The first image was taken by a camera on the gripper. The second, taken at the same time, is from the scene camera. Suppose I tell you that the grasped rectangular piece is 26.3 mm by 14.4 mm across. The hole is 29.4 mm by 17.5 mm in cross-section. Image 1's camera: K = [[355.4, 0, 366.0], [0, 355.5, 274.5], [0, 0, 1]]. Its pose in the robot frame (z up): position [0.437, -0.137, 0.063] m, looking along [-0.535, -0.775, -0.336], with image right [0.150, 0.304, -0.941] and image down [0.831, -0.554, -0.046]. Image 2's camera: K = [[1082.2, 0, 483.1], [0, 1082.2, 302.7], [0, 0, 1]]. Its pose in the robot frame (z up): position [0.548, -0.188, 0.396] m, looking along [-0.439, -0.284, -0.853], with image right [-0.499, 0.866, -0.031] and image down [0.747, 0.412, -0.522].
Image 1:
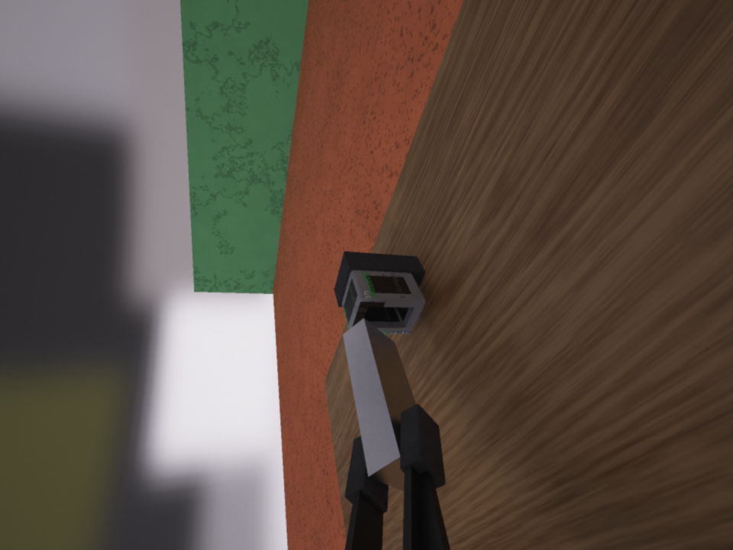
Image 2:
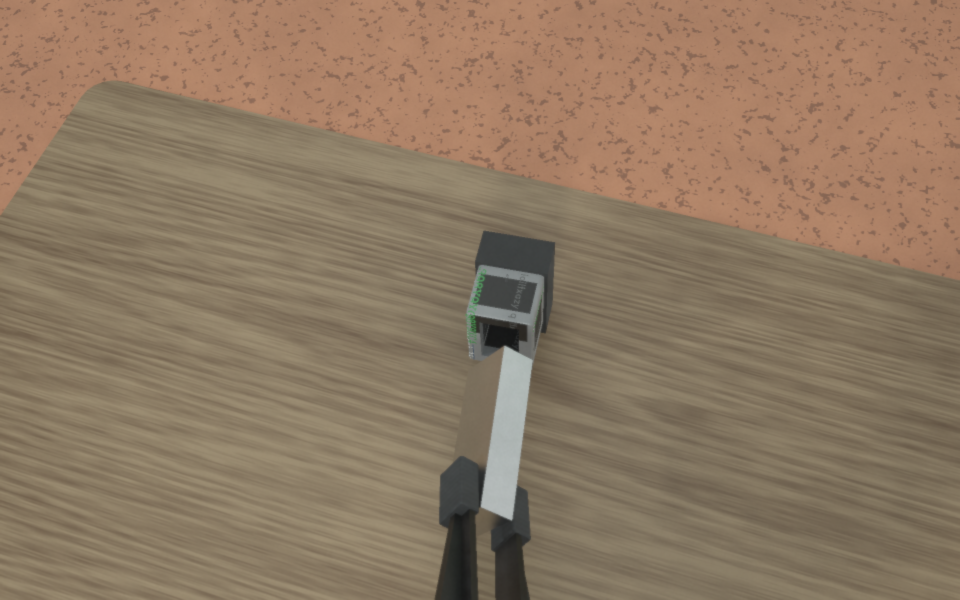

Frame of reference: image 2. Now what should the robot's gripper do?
Tilt the grasped rectangular piece's rear end 5 deg to the left and 5 deg away from the viewer, pivoting on its tip. Roll it 36 deg anticlockwise, as seen from its rear end. Shift the grasped rectangular piece 2 mm to the left and 18 mm away from the viewer. Then slide it straight in.
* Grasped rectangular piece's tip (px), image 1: (369, 338)
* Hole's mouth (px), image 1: (387, 317)
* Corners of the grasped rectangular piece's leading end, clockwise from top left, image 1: (342, 334), (363, 318), (395, 342), (374, 357)
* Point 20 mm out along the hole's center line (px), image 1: (397, 343)
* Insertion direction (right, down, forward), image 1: [-0.23, -0.63, 0.74]
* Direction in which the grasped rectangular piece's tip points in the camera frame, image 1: [-0.18, -0.55, 0.82]
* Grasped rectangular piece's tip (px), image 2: (499, 365)
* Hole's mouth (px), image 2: (499, 342)
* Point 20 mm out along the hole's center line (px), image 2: (489, 382)
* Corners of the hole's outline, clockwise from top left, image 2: (479, 322), (518, 329), (519, 362), (481, 355)
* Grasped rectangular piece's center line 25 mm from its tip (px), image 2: (492, 416)
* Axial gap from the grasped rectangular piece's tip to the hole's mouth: 20 mm
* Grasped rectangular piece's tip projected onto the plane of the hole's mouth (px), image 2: (509, 324)
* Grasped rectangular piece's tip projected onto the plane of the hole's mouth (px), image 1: (361, 311)
